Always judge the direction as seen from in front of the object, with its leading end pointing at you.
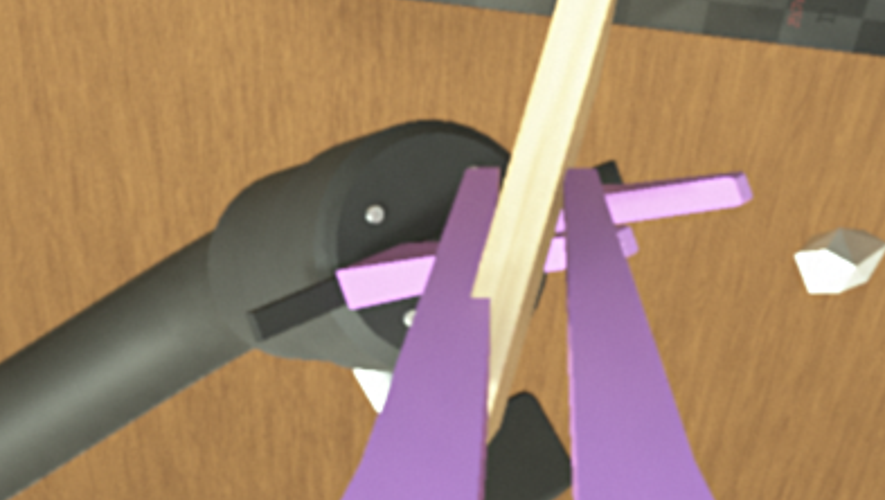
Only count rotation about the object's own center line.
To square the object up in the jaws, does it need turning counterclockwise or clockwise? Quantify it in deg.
Clockwise, 16°
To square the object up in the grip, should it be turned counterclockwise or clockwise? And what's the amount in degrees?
Clockwise, 16°
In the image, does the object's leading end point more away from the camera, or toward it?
Away
